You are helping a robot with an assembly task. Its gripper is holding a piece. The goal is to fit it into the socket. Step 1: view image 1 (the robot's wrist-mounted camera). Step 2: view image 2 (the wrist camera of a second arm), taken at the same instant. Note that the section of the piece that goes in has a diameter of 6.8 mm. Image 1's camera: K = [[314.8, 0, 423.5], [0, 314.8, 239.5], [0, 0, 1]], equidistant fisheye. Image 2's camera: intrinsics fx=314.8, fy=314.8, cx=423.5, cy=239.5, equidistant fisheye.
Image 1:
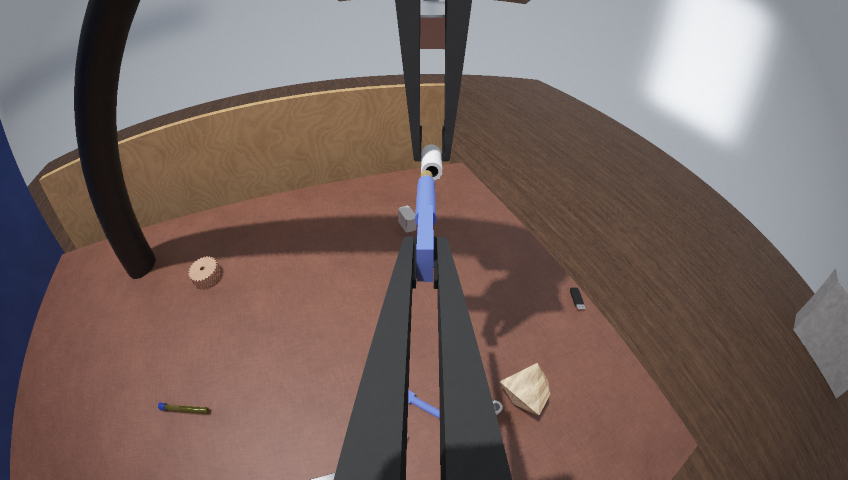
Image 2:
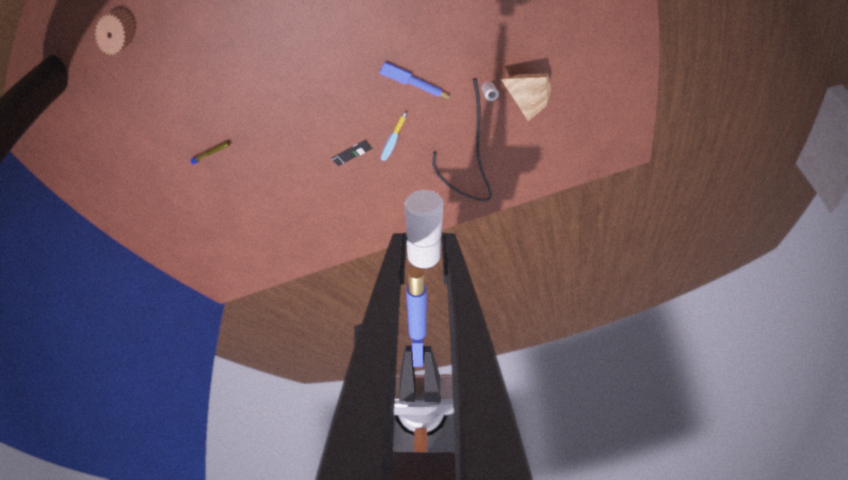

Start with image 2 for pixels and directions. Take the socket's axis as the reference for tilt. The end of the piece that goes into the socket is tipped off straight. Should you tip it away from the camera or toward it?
toward

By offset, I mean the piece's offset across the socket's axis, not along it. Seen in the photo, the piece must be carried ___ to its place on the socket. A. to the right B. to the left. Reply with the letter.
A

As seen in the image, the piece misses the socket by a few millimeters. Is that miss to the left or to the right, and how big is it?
To the left, 3 mm

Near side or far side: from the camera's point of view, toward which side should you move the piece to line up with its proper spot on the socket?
Far side

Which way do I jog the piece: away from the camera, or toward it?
away

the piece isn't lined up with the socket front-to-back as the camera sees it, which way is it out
forward, toward the camera
